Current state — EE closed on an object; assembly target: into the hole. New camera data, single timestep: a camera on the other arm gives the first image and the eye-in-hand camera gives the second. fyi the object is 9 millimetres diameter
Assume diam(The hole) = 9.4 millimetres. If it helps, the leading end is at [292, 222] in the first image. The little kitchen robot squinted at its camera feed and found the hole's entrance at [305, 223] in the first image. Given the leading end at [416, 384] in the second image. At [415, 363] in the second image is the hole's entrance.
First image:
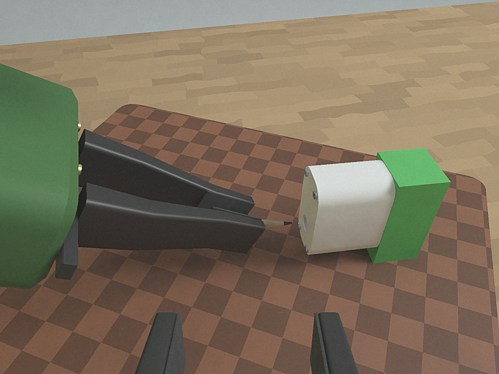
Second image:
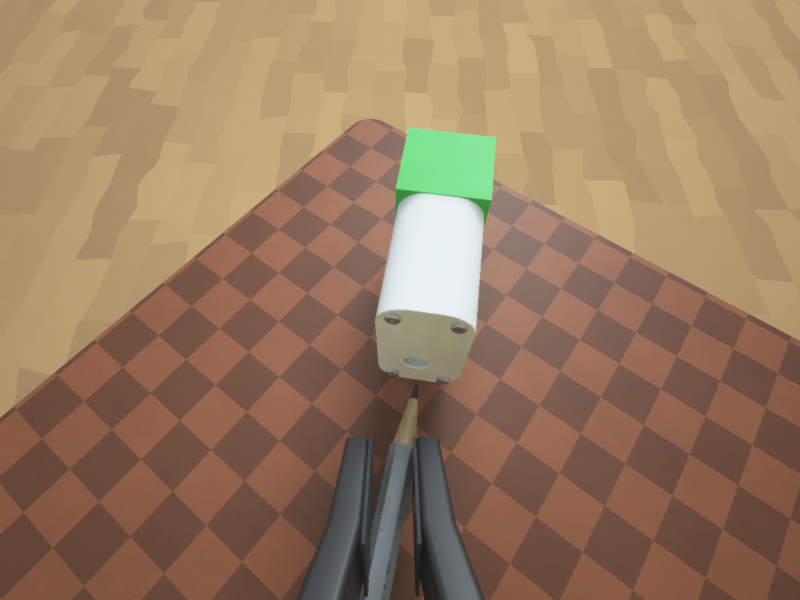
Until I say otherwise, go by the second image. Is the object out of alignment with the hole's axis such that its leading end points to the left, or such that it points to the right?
right
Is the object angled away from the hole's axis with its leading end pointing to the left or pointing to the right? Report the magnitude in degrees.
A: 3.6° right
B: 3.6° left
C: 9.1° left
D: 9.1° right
A
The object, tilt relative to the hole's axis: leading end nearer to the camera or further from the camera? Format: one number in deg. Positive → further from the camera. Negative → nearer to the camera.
-0.5
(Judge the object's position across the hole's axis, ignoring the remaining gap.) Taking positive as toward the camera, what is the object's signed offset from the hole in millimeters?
+3.1 mm
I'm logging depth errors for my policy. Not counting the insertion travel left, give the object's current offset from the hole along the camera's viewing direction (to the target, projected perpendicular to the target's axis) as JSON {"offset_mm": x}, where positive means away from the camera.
{"offset_mm": -3.1}
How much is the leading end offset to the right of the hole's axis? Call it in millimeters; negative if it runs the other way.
1.4
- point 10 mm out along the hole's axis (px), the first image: [289, 224]
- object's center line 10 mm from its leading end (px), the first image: [275, 223]
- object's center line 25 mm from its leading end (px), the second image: [401, 459]
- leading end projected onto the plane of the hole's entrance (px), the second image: [420, 360]
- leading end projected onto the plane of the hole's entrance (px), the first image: [306, 221]
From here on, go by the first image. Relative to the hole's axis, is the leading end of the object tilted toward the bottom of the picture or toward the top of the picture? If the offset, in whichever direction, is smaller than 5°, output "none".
none
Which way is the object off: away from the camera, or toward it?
toward
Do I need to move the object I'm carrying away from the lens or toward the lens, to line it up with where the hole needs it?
I need to move it away from the lens.
